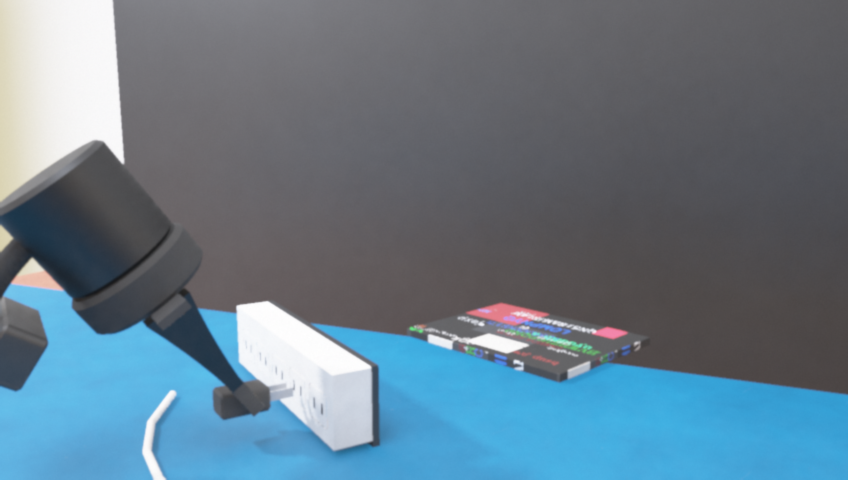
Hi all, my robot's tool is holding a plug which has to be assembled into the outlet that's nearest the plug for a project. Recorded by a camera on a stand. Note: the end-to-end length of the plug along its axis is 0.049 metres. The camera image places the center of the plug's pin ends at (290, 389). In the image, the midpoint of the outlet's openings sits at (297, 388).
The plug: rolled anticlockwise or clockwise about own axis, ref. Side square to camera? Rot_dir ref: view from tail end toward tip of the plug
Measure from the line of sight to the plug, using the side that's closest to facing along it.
clockwise
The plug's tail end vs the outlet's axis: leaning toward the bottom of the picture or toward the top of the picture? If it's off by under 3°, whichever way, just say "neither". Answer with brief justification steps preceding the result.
Tip at (290, 389)
30 mm back along its center line: (246, 398)
If it were straight, that would be at (246, 398)
The difference has a component of 0.0 px toward the bottom of the picture
At about 1.54 px/mm, that's 0.0 / 1.54 = 0.0 mm
Its tail end leans asin(0.0 / 30) = 0° that way
Final answer: neither
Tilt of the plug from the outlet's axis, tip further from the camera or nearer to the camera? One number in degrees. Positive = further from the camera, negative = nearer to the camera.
0
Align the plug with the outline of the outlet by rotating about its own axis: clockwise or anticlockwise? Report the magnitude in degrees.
3° clockwise
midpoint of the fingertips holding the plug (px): (250, 402)
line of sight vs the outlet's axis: 71°
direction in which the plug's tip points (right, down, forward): [0.86, -0.08, 0.51]
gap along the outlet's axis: 7.4 mm
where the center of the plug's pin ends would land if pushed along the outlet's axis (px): (300, 387)
